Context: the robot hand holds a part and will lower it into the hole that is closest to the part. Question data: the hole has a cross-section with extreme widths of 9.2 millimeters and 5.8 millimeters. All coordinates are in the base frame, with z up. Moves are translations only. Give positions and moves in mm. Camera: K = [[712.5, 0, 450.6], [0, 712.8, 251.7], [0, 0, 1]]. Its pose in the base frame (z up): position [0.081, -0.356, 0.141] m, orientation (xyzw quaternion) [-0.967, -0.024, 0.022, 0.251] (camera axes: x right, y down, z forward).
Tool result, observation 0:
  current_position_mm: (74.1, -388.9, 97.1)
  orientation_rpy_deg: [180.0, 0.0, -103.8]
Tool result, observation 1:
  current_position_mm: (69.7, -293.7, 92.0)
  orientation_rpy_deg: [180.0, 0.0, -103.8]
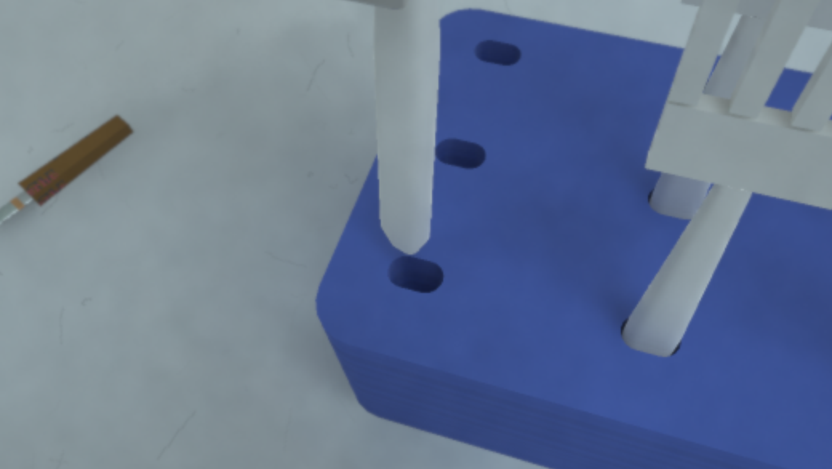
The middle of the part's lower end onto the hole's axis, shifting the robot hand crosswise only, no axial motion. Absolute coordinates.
(71.2, -296.1, 92.0)
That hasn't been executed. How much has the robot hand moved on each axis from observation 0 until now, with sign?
(-4.4, 95.2, -5.1)
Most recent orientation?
[180.0, 0.0, -103.8]
